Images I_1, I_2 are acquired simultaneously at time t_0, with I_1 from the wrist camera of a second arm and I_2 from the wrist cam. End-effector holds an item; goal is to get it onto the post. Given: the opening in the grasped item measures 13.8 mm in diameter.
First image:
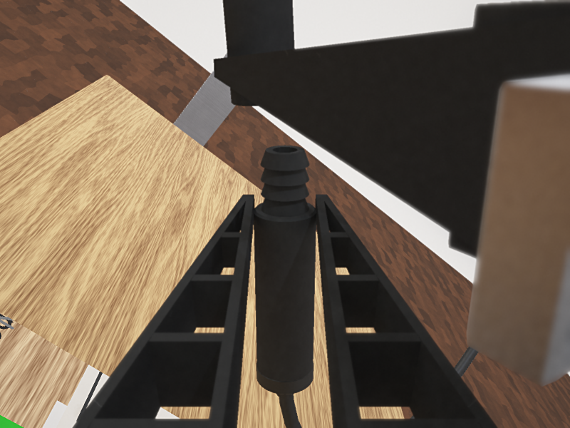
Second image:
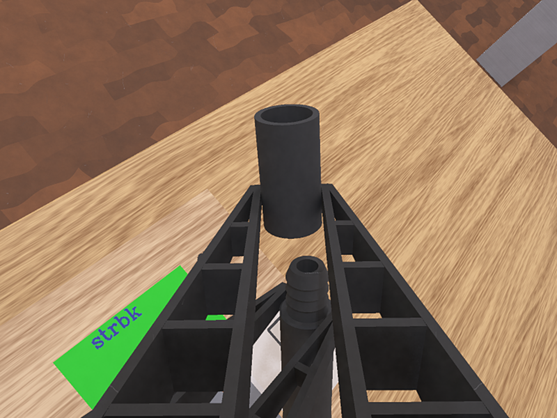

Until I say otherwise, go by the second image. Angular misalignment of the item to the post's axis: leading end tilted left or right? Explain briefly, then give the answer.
Leading end at (292,223)
30 mm back along its center line: (287,126)
If it were straight, that would be at (291,128)
The difference has a component of 4.2 px left
At about 3.78 px/mm, that's 4.2 / 3.78 = 1.1 mm
Its rear end leans asin(1.1 / 30) = 2° that way, so its leading end points right
=> right

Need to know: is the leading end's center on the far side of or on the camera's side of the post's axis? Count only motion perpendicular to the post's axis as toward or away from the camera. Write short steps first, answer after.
The second image: leading end at (292,223), post at (307,265)
The first image: leading end at (264,101), post at (284,149)
Let g be the gap along the axis, d the offset away from the second image's camera, and s the offset to the right in the second image
s ≈ -4.2 mm
In the second image it looks 12.2 mm out along the axis: 0.8 g + 0.61 d + 0.01 s = 12.2
In the first image it looks -5.4 mm across the axis (right is positive): -0.57 d + 0.82 s = -5.4
Solving: g = 12.7 mm, d = 3.4 mm
=> far side

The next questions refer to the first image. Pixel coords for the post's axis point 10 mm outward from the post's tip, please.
(284,112)

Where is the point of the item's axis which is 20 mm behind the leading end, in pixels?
(258,19)

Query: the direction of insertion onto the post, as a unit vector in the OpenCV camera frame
[0.00, 0.94, 0.35]

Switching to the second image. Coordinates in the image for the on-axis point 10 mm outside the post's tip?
(307,238)

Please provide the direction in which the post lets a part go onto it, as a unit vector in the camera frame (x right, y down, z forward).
[0.03, 0.86, 0.51]

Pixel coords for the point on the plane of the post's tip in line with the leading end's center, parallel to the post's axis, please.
(293,258)

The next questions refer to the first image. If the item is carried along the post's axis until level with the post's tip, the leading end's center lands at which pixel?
(264,149)

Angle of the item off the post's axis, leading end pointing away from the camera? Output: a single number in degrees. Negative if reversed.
-1
